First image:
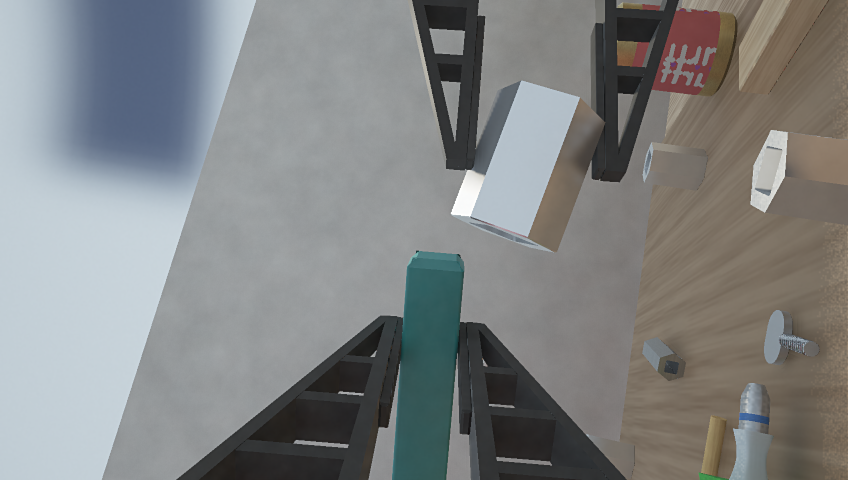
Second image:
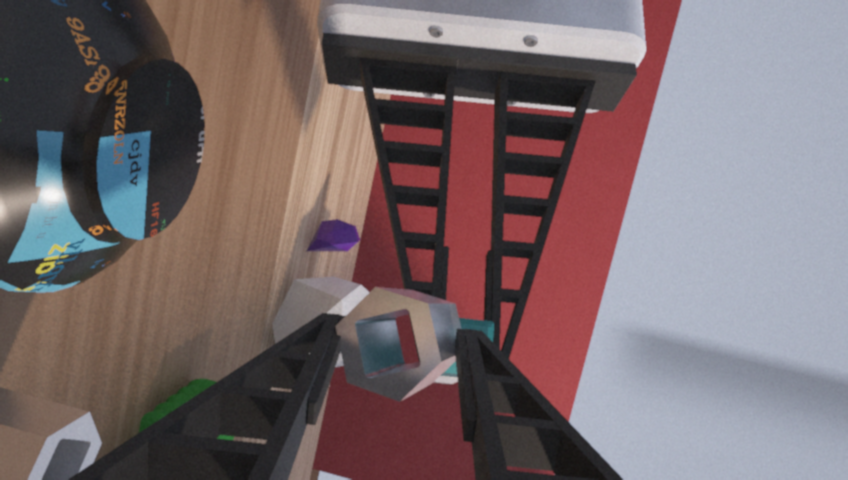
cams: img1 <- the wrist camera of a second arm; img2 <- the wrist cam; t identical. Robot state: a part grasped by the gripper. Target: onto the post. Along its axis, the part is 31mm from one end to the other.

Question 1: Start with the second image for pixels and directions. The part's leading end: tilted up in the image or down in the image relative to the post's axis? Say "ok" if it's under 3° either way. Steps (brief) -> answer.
Leading end at [422, 335]
30 mm back along its center line: [388, 343]
If it were straight, that would be at [428, 321]
The difference has a component of 21.0 px down in the image
At about 4.51 px/mm, that's 21.0 / 4.51 = 4.7 mm
Its rear end leans asin(4.7 / 30) = 9° that way, so its leading end points up in the image
So: up
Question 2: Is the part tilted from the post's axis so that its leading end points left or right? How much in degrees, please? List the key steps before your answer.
Leading end at [422, 335]
30 mm back along its center line: [388, 343]
If it were straight, that would be at [428, 321]
The difference has a component of 39.3 px left
At about 4.49 px/mm, that's 39.3 / 4.49 = 8.8 mm
Its rear end leans asin(8.8 / 30) = 17° that way, so its leading end points right
So: right, 17°
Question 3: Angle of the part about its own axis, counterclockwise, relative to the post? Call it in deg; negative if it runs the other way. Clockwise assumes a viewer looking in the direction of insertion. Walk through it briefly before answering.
Across its leading end, its midline runs from [412, 292] to [432, 379]
Matched to the post, that would run from [426, 291] to [418, 380]
So it's rolled about 18° counterclockwise
So: 18
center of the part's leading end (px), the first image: [502, 233]
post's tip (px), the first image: [437, 255]
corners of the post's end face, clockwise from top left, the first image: [416, 250], [460, 253], [460, 262], [412, 258]
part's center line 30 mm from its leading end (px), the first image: [548, 111]
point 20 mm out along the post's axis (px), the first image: [444, 168]
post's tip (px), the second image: [471, 340]
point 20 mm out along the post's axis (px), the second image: [482, 332]
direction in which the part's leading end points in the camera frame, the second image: [0.24, 0.10, 0.96]
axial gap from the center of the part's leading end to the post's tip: 6.2 mm
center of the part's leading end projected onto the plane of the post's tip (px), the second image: [421, 338]
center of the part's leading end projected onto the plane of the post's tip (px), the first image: [499, 260]
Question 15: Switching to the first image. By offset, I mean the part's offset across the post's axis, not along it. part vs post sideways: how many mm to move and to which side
14.3 mm, left
